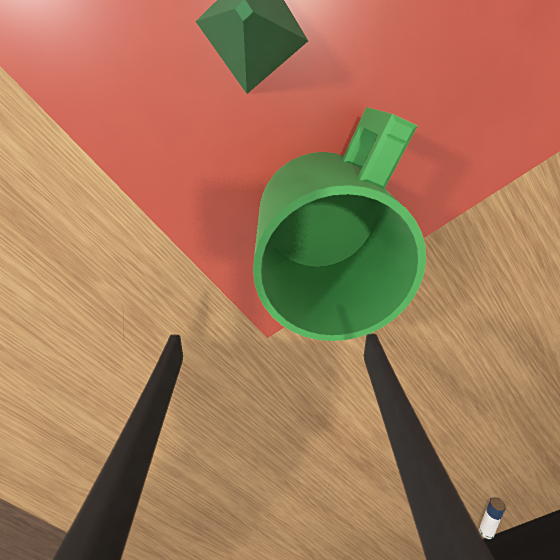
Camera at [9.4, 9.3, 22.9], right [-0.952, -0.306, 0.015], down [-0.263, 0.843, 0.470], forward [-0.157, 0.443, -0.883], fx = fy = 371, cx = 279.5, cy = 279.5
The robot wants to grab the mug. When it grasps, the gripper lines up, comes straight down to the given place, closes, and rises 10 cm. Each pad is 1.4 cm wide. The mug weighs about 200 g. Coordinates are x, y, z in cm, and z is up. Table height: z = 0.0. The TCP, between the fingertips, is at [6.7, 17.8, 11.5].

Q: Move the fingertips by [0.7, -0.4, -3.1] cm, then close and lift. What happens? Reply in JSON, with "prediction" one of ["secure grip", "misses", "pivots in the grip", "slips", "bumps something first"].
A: {"prediction": "misses"}
